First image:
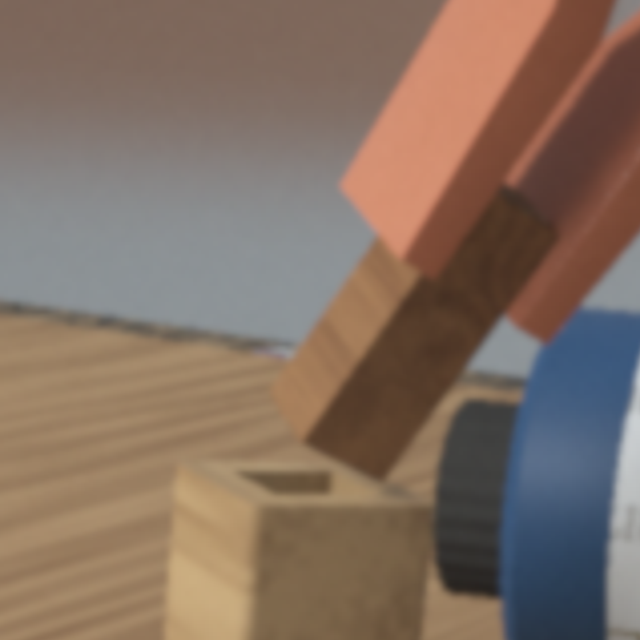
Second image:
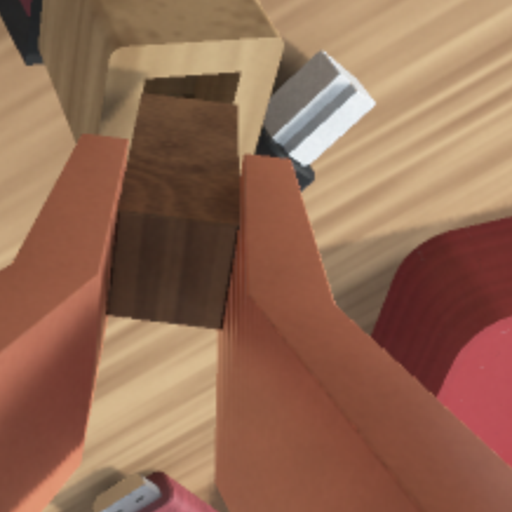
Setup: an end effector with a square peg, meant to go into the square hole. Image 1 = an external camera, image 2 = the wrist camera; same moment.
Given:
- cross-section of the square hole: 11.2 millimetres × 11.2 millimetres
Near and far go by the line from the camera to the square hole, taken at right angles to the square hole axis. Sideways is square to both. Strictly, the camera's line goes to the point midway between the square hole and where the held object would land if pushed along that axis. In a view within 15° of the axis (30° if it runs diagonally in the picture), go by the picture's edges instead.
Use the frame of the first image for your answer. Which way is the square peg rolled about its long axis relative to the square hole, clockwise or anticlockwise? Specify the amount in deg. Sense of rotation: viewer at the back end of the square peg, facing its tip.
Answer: 0°
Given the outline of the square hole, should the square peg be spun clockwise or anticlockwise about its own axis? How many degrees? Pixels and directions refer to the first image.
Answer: 0°
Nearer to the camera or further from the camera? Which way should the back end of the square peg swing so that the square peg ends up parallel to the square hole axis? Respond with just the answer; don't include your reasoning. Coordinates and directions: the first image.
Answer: Further
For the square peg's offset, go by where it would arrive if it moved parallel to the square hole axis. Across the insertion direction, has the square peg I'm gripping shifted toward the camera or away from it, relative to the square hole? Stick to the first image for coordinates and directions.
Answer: It has shifted away from the camera.
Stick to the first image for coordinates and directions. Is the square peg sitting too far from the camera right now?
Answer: Yes
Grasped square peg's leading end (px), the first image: (324, 438)
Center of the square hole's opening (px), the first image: (305, 483)
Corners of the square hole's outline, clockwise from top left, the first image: (230, 470), (332, 471), (381, 495), (276, 495)
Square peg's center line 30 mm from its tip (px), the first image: (500, 191)
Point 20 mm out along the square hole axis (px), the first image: (323, 280)
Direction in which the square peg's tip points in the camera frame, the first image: [-0.60, 0.77, 0.23]
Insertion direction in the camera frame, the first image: [-0.13, 0.96, 0.25]
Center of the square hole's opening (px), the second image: (185, 115)
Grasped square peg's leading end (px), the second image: (184, 143)
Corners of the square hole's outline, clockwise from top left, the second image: (145, 78), (241, 71), (221, 149), (130, 158)
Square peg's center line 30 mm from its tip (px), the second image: (171, 270)
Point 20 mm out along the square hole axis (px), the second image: (247, 241)
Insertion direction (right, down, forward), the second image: [-0.29, -0.73, 0.62]
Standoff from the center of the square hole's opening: 4 mm
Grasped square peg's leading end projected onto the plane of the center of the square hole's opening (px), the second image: (171, 116)
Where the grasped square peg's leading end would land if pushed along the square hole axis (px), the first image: (320, 483)
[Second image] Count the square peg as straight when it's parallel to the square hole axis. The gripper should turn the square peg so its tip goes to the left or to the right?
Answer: So the tip goes to the left.
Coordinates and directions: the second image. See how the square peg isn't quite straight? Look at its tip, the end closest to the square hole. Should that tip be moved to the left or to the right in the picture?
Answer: Left
